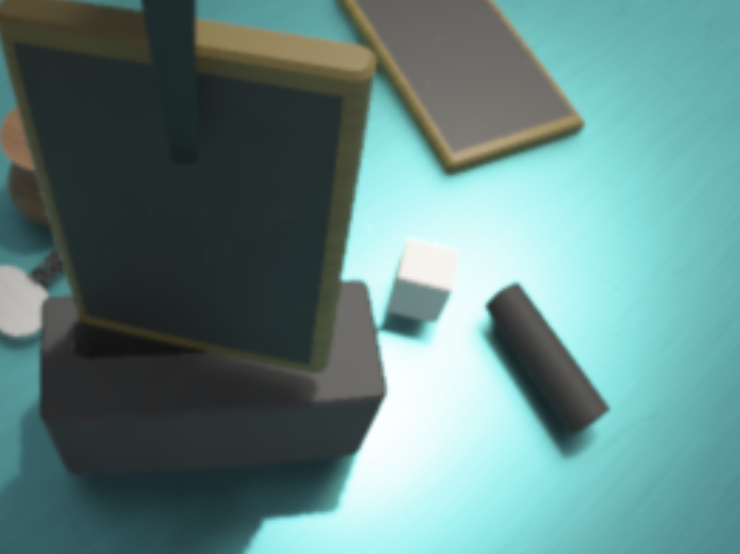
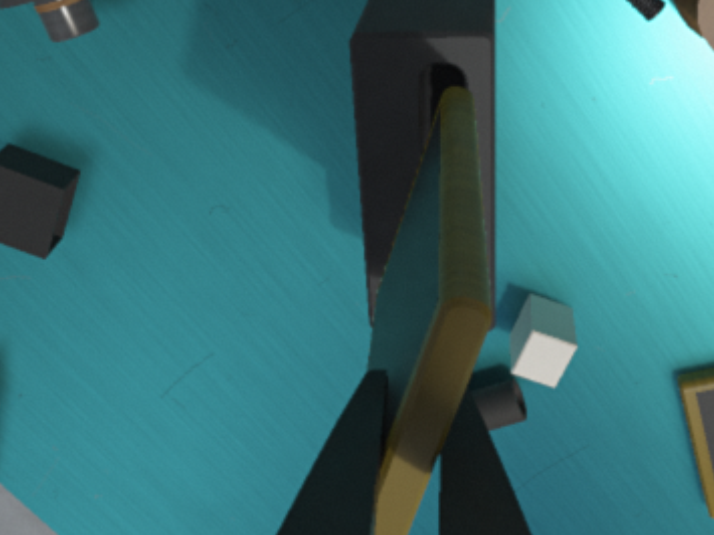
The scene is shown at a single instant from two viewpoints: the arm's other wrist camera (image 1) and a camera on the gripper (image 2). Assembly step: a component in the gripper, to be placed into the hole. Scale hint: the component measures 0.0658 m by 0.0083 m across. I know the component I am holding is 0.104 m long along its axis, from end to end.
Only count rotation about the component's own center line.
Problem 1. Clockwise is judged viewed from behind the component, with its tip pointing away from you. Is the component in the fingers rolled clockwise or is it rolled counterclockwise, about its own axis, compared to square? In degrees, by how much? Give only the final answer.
Clockwise, 17.1°
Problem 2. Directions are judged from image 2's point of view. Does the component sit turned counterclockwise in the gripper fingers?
No
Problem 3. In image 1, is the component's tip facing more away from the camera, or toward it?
Away
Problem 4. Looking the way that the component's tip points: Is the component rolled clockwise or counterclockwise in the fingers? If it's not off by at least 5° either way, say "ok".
Clockwise
